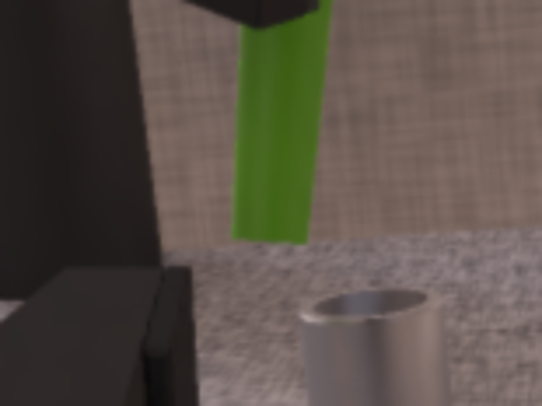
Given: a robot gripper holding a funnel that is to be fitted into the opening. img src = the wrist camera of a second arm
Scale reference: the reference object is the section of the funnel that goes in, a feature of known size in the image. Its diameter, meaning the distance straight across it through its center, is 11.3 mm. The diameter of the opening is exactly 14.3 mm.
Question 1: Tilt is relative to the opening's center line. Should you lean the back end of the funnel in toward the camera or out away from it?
toward
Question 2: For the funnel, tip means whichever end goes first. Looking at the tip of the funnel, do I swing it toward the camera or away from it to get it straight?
Away
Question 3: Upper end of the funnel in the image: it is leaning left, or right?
right
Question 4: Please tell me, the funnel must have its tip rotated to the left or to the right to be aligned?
To the right.
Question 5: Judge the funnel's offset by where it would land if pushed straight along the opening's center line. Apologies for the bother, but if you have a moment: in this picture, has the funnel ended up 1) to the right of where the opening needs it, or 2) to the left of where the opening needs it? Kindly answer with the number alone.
2
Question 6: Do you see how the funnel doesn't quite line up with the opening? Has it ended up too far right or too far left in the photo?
It's ended up too far left.
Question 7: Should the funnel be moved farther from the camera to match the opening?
Yes
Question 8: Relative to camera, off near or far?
Near
